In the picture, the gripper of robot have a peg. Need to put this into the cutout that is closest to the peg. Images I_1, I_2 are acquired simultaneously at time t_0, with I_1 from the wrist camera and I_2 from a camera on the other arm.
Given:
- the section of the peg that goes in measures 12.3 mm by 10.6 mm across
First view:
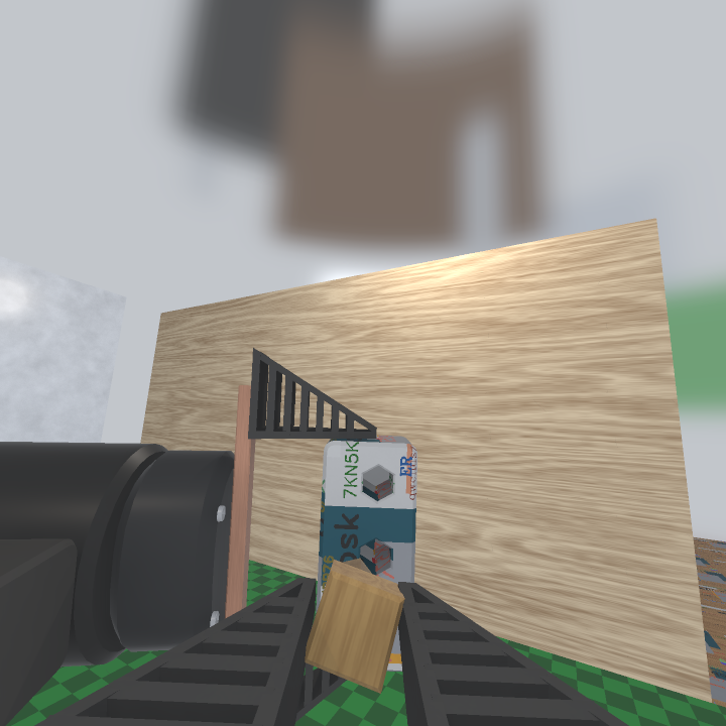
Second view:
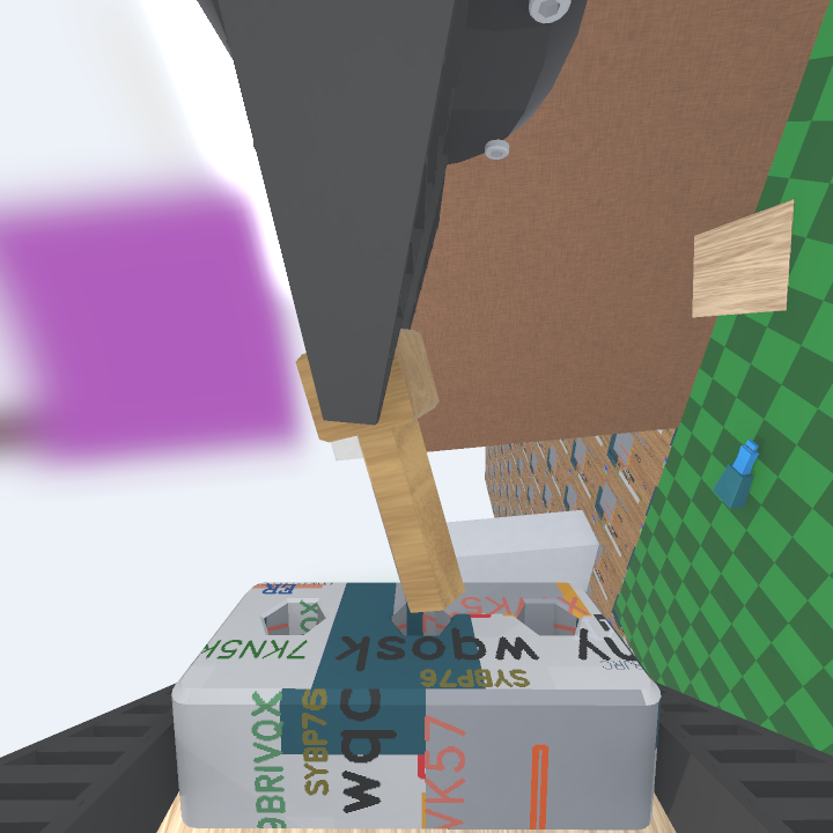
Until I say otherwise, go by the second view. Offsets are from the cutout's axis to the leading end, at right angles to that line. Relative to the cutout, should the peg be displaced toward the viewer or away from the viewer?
Away from the viewer

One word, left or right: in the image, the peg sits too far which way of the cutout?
right

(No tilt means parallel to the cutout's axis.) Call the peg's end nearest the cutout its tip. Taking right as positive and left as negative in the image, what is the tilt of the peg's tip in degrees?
15.5°

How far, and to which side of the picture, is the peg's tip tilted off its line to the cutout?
15.5° to the right

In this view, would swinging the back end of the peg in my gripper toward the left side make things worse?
Yes

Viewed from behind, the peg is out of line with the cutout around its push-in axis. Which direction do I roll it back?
Counterclockwise
